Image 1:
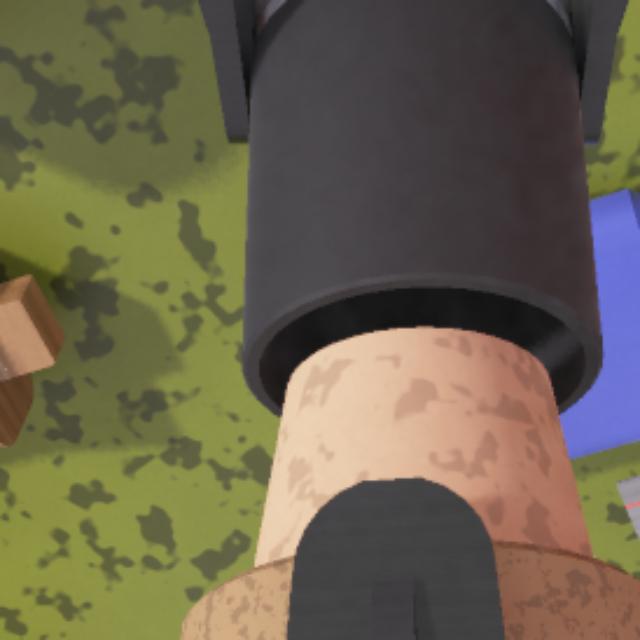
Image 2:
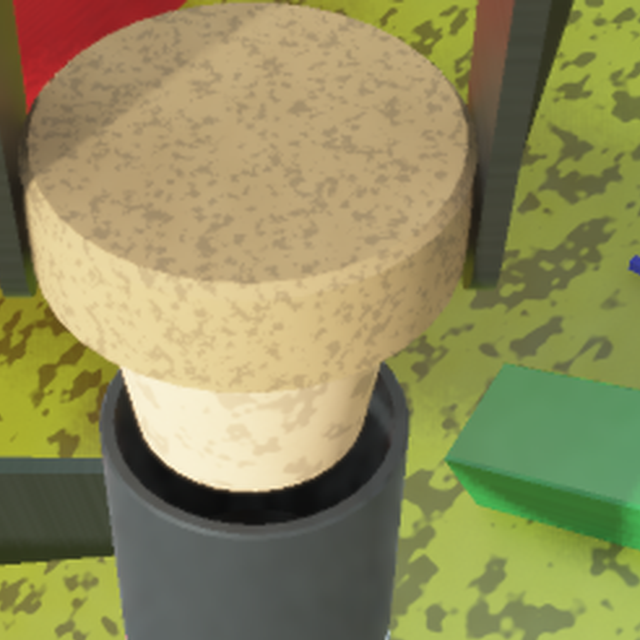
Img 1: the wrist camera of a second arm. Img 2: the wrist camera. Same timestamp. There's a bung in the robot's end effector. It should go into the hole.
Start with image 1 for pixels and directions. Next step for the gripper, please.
It's lined up and straight, so slide it straight in.
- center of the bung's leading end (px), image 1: (419, 394)
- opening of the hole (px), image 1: (422, 373)
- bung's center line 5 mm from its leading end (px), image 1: (420, 442)
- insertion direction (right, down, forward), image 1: [-0.02, -0.89, 0.45]
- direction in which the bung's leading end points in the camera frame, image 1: [-0.02, -0.89, 0.45]
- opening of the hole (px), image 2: (254, 416)
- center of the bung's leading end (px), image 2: (251, 404)
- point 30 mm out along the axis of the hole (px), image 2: (251, 195)
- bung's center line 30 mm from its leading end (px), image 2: (248, 178)
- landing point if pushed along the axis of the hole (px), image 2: (251, 418)
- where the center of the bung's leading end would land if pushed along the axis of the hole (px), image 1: (418, 372)
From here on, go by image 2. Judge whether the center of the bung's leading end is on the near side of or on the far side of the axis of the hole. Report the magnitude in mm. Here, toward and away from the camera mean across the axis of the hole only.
0 mm
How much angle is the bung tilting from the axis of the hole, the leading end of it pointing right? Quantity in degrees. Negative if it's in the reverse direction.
0
